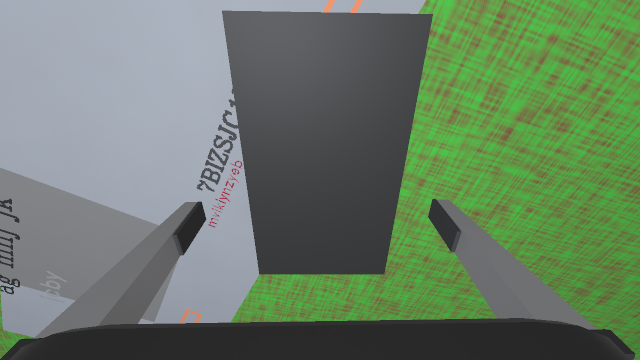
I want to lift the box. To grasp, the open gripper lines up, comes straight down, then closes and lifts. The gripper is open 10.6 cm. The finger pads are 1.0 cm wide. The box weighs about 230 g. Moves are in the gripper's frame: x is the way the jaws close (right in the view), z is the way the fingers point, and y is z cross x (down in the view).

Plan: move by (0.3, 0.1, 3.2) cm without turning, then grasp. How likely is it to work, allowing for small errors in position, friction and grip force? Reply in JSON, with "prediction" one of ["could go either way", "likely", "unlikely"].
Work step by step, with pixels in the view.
Open fingertips: (231, 180) and (412, 178)
Their height above the table: 6.3 cm
Way in: clear.
Between the pads: nothing. They close 0.2 cm short of it.
Answer: {"prediction": "unlikely"}

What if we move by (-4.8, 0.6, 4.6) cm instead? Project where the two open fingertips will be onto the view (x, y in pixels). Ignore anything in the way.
(158, 176) and (324, 175)

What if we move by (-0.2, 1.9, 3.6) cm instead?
(229, 202) and (397, 200)

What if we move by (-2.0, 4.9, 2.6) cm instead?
(205, 250) and (368, 248)

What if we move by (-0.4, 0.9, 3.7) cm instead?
(225, 187) and (396, 185)
